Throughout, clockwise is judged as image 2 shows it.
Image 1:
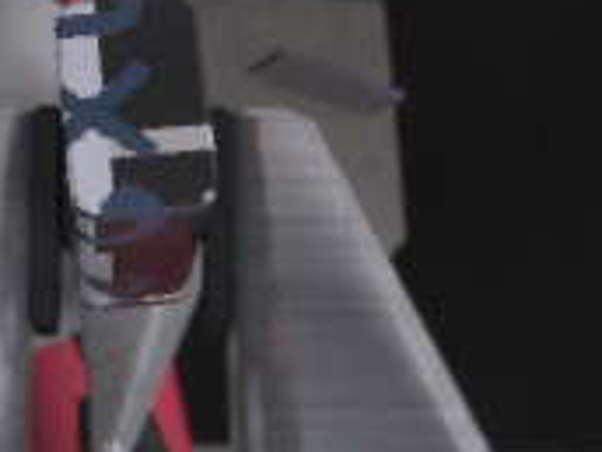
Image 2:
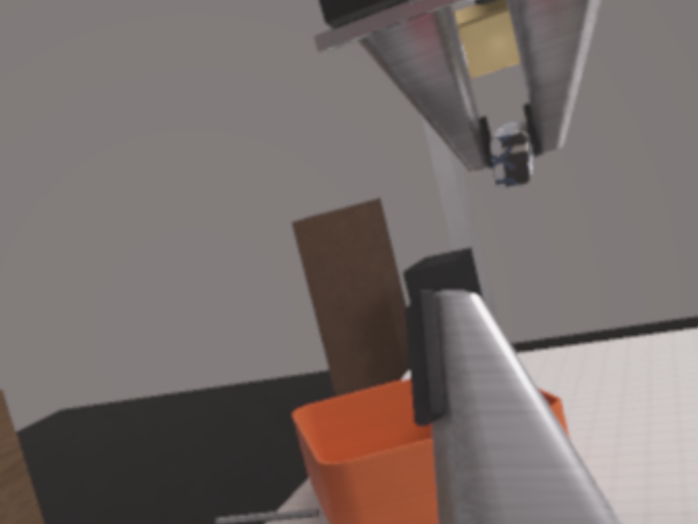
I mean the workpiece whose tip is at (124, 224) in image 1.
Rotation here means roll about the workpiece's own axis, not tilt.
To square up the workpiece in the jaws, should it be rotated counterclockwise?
Yes
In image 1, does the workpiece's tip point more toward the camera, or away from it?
Away
